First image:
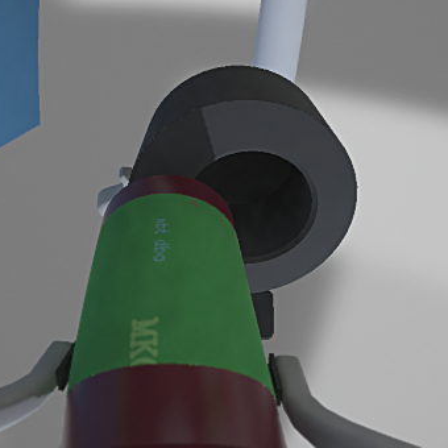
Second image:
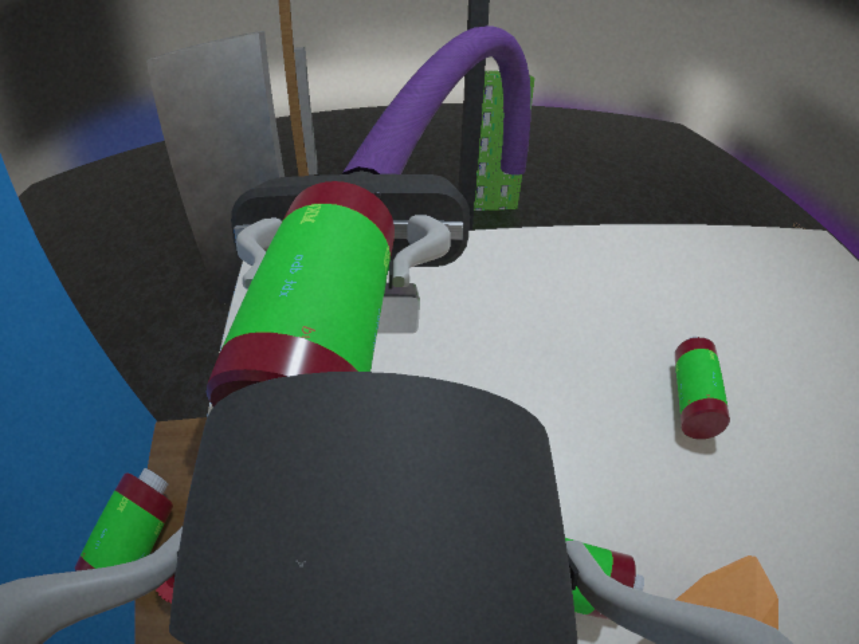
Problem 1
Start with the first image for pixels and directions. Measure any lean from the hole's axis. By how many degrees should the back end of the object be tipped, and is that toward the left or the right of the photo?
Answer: 4°, toward the left.
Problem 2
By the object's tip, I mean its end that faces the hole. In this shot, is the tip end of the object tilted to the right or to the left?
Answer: It's tilted to the left.
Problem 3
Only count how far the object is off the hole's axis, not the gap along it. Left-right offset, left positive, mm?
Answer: 30.7 mm
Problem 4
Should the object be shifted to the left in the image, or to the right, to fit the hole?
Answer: It should be shifted to the right.
